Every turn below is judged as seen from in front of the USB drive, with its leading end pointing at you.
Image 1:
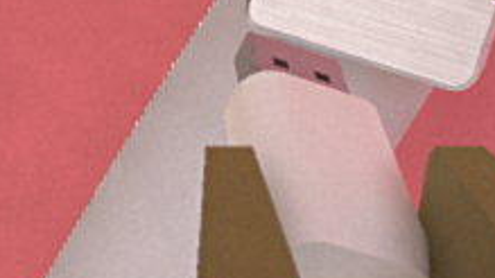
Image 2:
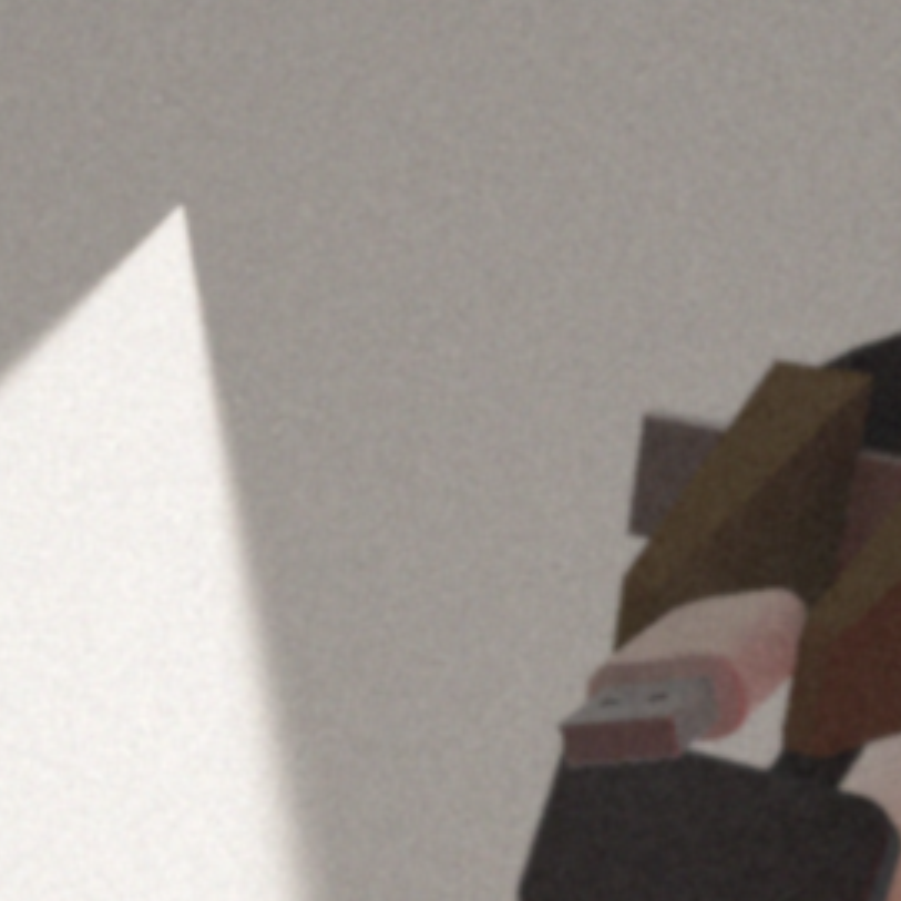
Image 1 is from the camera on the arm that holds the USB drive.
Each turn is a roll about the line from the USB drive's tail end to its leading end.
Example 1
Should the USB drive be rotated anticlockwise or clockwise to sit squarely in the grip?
Clockwise
